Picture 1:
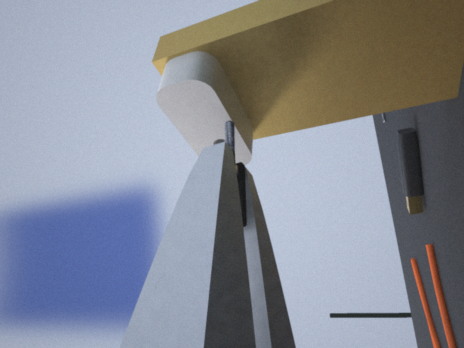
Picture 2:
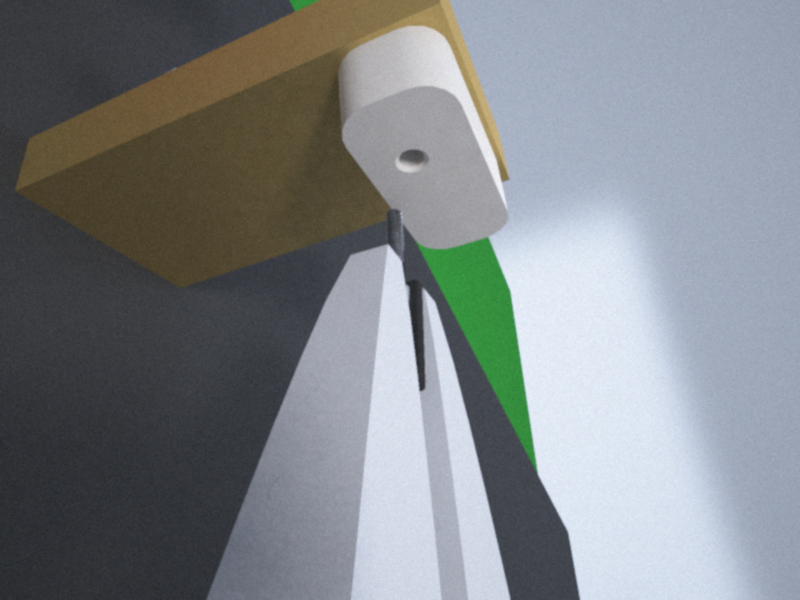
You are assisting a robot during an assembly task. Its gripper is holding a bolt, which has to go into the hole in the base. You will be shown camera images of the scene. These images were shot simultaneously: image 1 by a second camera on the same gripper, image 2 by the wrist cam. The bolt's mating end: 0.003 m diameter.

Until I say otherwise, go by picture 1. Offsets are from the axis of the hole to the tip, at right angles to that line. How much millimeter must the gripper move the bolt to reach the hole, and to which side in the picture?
1.9 mm to the left
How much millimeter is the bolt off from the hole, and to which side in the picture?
1.9 mm to the right
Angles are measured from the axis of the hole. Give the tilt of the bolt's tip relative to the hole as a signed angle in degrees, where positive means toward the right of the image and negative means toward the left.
-5°
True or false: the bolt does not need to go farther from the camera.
False
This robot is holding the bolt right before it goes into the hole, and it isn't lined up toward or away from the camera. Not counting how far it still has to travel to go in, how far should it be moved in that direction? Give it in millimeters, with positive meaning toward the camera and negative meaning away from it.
-12.0 mm
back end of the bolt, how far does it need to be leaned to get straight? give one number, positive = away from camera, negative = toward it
-3°
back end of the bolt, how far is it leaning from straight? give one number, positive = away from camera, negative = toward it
+3°
